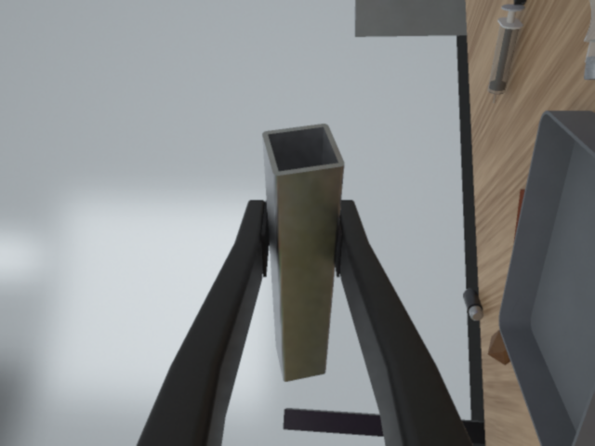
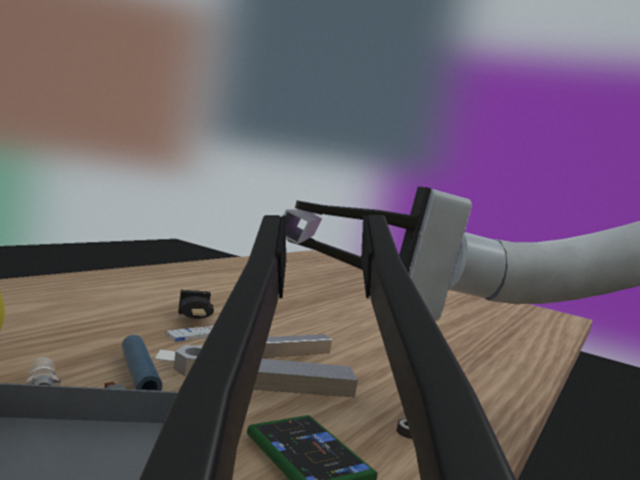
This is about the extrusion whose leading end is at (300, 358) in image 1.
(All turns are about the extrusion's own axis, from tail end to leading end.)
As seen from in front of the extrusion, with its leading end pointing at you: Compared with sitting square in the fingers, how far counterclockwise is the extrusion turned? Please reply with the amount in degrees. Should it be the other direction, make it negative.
-12.3
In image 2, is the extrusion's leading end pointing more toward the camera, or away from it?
Toward
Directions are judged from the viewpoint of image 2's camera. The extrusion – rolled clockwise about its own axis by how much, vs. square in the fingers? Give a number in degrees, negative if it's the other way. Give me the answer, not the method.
12.3
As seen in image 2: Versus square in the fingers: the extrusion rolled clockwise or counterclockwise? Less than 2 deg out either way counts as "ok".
Clockwise
